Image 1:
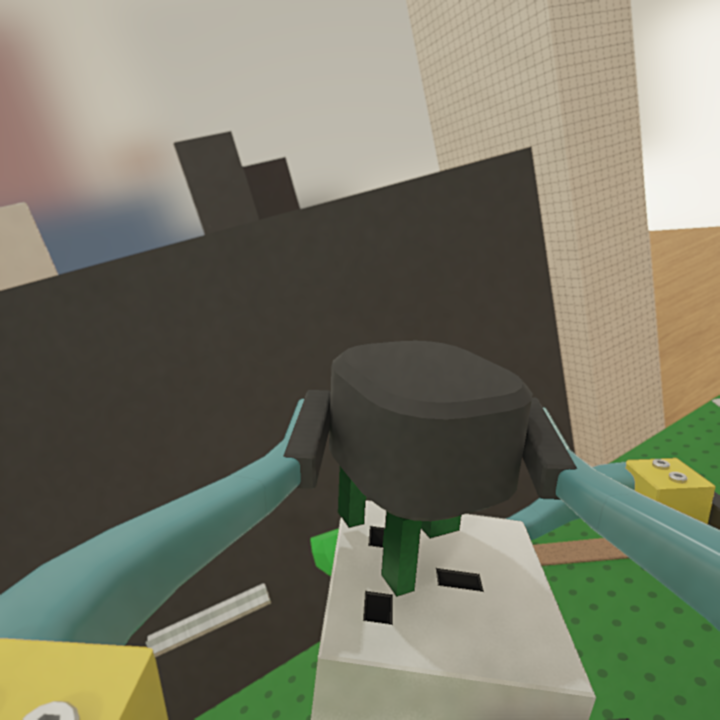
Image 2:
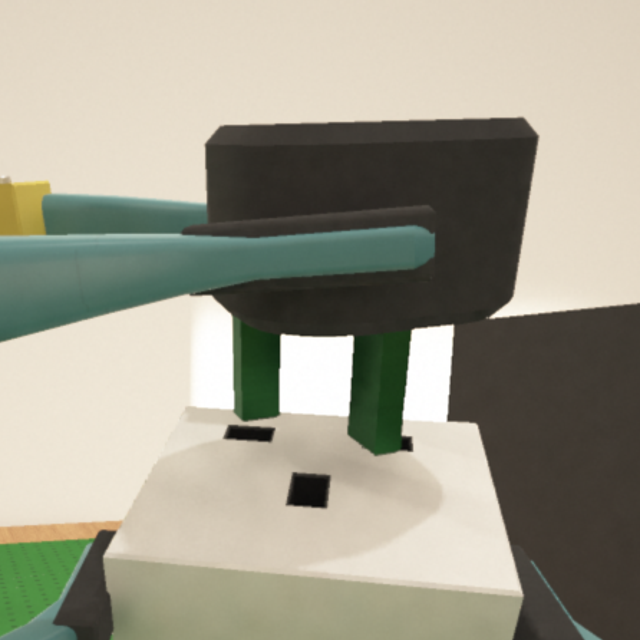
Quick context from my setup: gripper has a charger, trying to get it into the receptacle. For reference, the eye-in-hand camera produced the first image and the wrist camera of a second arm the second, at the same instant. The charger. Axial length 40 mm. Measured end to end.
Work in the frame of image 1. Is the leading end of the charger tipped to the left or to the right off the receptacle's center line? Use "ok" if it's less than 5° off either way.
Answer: ok

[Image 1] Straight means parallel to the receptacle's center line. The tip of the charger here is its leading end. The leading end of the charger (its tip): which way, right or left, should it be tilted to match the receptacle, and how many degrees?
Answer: Left, 3°

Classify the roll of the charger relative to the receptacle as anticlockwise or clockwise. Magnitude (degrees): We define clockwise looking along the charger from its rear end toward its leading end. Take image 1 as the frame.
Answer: 29° anticlockwise

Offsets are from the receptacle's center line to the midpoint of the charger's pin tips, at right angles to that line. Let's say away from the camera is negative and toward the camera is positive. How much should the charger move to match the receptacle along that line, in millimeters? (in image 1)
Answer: +4 mm

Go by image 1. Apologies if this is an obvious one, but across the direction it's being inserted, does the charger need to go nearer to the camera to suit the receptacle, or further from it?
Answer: nearer

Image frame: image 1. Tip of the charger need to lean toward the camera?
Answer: Yes

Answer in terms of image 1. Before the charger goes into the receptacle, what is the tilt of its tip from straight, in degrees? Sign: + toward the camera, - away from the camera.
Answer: -2°

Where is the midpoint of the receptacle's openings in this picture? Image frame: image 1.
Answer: [424, 574]

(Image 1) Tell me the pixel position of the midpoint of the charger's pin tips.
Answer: [410, 539]

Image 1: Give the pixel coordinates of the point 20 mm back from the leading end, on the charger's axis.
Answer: [418, 458]

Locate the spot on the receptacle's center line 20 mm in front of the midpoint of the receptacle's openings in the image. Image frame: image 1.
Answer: [439, 492]

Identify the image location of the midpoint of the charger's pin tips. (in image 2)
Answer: [348, 427]

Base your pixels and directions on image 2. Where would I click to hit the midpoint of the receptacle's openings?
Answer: [313, 465]

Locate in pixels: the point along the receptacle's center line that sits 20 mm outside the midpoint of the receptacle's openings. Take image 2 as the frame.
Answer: [320, 333]

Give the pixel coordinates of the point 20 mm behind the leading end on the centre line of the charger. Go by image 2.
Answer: [356, 289]

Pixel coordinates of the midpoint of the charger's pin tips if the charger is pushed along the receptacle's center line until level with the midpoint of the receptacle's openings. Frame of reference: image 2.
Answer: [345, 457]

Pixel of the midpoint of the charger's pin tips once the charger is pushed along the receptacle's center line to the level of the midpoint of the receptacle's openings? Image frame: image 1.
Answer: [407, 558]

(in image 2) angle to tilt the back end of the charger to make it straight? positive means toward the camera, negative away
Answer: +4°

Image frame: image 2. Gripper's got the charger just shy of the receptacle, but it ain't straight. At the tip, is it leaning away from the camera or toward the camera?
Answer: Toward
